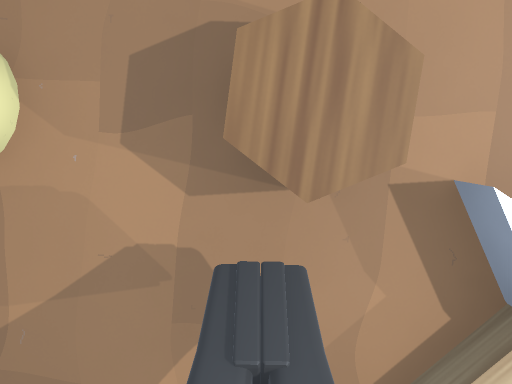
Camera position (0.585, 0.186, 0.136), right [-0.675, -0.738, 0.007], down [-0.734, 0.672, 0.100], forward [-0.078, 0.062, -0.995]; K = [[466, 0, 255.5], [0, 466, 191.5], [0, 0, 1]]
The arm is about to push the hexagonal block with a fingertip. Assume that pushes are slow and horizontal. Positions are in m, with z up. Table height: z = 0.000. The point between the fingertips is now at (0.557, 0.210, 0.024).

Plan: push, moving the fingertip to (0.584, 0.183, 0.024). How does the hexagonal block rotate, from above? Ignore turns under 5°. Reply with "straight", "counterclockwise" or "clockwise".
clockwise

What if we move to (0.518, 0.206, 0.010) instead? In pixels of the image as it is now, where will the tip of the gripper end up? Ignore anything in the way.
(361, 367)

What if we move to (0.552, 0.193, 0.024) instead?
(322, 264)

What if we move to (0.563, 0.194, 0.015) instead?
(289, 229)

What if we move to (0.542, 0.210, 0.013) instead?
(295, 321)
